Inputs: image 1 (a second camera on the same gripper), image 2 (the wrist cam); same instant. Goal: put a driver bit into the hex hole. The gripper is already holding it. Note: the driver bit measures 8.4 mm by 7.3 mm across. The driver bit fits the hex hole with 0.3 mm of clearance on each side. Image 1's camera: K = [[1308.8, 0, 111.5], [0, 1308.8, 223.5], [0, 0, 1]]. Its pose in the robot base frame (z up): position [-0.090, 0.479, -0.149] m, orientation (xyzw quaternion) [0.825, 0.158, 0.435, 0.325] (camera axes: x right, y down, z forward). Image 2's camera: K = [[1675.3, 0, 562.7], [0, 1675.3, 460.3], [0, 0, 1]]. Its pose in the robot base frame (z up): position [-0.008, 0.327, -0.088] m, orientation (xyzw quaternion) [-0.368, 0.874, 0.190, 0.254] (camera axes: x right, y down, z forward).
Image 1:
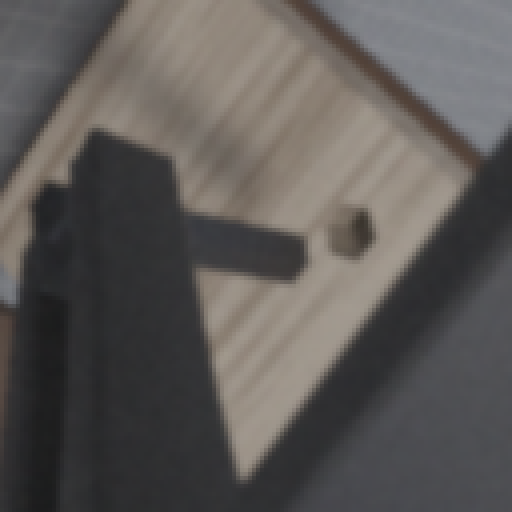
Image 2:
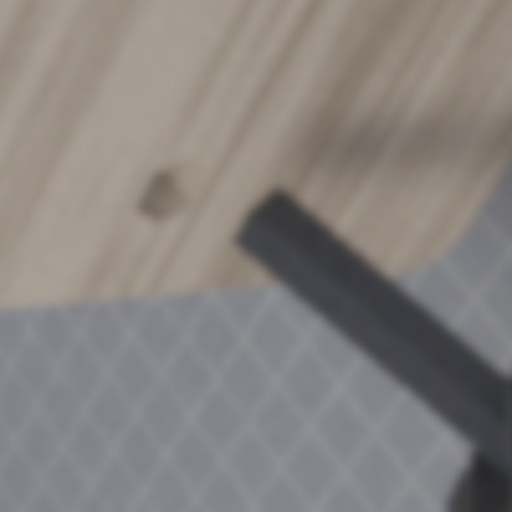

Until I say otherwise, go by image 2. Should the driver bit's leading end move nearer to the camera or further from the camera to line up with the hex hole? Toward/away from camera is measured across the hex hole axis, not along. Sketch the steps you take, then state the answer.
Image 2: tip at x=259, y=215, hex hole at x=174, y=190
Image 1: tip at x=291, y=257, hex hole at x=349, y=232
Let g be the gap along the axis, d the offset away from image 2's camera, and s the offset to the right in image 2
s ≈ 5.0 mm
In image 2 it looks 6.9 mm out along the axis: 0.83 g + 0.56 d - 0.01 s = 6.9
In image 1 it looks 2.8 mm across the axis (down is positive): -1.0 d + 0.1 s = 2.8
Solving: g = 9.9 mm, d = -2.3 mm
=> Further
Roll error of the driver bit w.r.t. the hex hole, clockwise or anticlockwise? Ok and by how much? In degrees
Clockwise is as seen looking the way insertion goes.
1 degree anticlockwise
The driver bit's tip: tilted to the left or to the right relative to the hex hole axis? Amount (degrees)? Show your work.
Tip at x=259, y=215
30 mm back along its center line: x=488, y=409
If it were straight, that would be at x=437, y=432
The difference has a component of 55.8 px to the right
At about 10.45 px/mm, that's 55.8 / 10.45 = 5.3 mm
Its back end leans asin(5.3 / 30) = 10° that way, so its tip points to the left
=> 10 degrees left
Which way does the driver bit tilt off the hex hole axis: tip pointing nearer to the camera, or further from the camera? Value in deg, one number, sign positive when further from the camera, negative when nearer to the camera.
-13
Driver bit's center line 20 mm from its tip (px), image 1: x=192, y=238
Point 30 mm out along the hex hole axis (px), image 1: x=247, y=242
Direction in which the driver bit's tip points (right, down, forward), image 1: [0.74, 0.14, 0.65]
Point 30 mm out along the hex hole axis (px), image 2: x=342, y=398
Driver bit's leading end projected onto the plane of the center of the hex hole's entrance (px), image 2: x=204, y=149
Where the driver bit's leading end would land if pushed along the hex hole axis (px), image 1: x=322, y=253
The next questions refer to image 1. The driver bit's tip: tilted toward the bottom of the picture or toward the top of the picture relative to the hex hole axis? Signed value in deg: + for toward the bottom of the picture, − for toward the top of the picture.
+12
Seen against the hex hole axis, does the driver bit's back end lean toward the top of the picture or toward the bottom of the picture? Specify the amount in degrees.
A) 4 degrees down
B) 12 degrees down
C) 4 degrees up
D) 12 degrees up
D
